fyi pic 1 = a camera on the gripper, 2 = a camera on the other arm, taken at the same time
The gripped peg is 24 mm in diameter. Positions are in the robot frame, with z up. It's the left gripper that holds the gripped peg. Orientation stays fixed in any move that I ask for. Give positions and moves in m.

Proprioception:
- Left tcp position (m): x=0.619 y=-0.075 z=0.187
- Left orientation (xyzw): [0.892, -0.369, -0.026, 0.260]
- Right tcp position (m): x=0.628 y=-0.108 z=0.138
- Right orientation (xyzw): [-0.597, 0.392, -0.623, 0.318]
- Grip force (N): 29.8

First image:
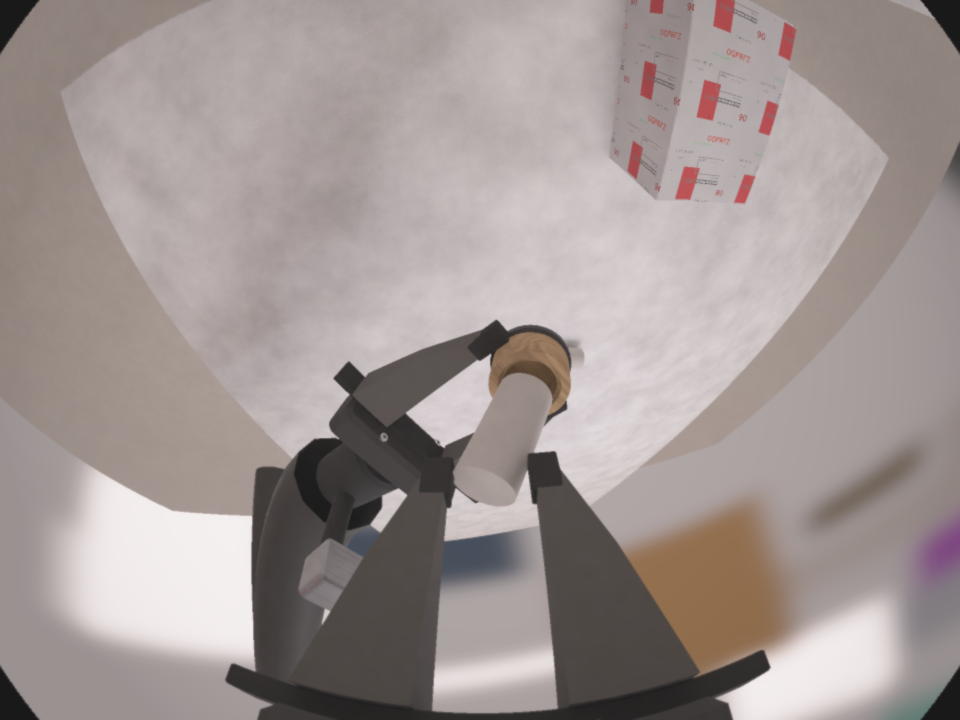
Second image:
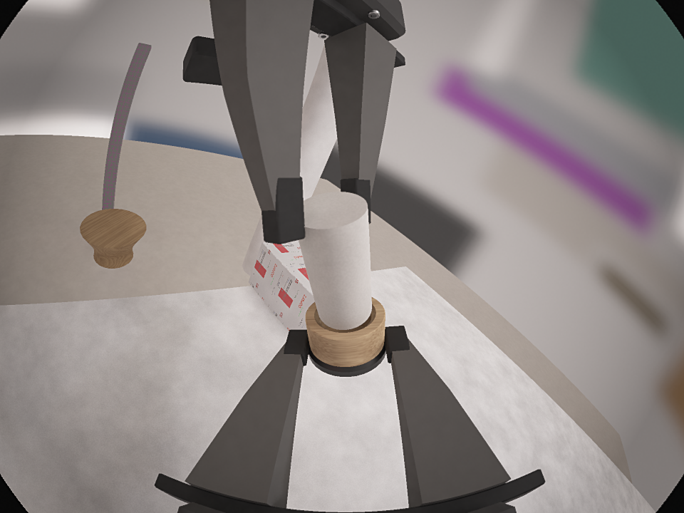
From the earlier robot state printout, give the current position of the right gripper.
x=0.628 y=-0.108 z=0.138

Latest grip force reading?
29.8 N

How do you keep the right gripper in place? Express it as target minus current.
x=0.000 y=0.000 z=0.000
